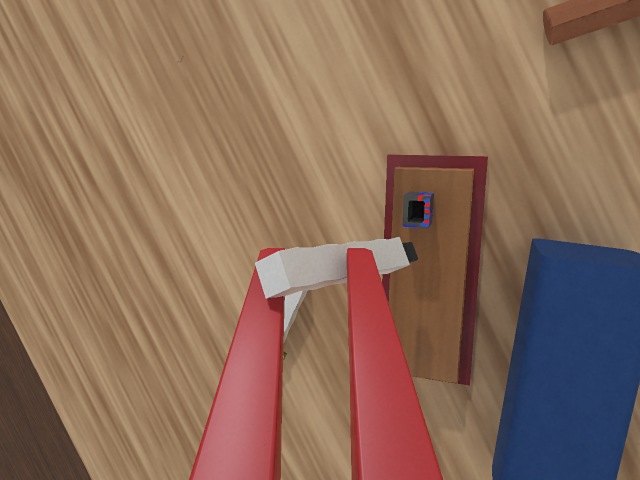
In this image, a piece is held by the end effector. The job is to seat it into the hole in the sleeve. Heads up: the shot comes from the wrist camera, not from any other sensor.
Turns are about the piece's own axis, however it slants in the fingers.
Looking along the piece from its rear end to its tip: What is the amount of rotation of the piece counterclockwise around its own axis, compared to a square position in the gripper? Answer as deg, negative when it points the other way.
23
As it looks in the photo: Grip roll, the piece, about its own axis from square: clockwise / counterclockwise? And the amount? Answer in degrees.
Counterclockwise, 23°
